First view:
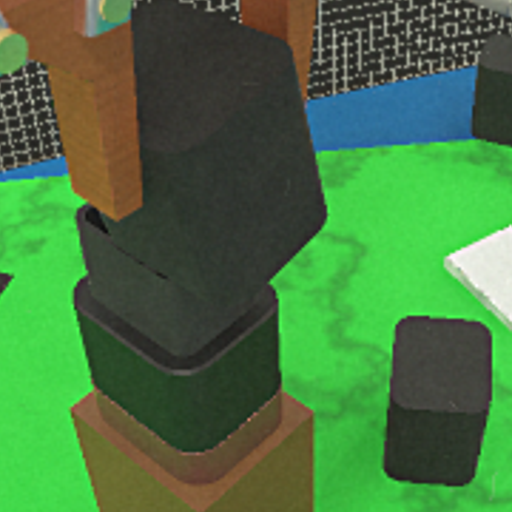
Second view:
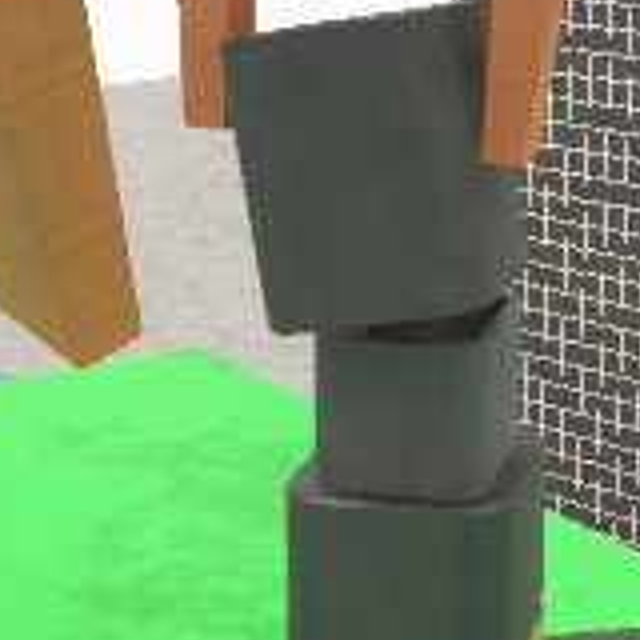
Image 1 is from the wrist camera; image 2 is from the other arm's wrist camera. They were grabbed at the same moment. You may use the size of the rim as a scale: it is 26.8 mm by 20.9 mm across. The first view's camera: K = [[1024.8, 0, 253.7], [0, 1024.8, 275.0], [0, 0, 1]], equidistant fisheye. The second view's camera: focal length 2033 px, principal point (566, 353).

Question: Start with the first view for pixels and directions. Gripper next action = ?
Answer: Tilt the held lid's rear end 9.6° right and 4.5° away from the camera, pivoting on its lower end. Move the held lid 9 mm left and 9 mm away from the camera. Then push it straight on.

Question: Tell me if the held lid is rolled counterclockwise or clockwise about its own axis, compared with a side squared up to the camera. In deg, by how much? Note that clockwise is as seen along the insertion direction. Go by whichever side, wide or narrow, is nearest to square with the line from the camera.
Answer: Counterclockwise, 33.0°
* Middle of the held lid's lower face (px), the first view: (216, 222)
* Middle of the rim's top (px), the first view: (162, 217)
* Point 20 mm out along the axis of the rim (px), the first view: (150, 122)
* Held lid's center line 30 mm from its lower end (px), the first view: (169, 81)
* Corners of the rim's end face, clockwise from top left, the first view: (67, 215), (154, 158), (261, 219), (172, 285)
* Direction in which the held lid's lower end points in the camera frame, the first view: [0.20, 0.63, 0.75]
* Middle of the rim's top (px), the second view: (420, 314)
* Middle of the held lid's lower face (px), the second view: (404, 298)
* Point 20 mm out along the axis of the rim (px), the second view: (421, 152)
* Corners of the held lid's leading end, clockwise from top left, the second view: (255, 339), (336, 285), (538, 262), (484, 314)
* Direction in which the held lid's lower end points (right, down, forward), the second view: [0.14, 0.97, 0.19]
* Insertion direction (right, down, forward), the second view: [-0.02, 0.96, 0.27]
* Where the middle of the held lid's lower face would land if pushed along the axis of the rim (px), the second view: (404, 341)
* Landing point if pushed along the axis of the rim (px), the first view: (218, 245)

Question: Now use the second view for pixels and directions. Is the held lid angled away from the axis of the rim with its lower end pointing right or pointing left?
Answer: Right

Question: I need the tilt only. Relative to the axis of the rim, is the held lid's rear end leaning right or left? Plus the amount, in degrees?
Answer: Left, 9.2°

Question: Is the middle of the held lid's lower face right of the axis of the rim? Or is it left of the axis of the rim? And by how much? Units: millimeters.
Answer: Left, 2 mm

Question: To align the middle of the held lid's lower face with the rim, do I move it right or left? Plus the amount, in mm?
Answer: Right, 2 mm
